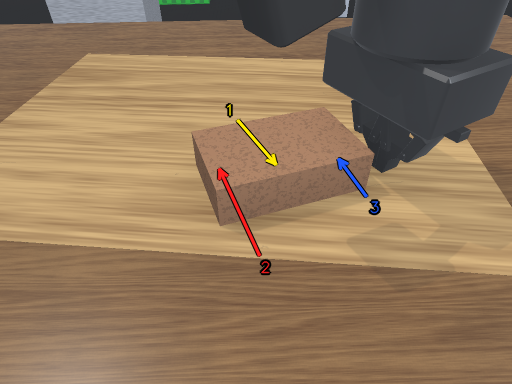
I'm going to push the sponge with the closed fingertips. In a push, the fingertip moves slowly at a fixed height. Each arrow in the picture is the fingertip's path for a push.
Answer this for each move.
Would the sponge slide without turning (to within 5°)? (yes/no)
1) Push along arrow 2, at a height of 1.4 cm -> no
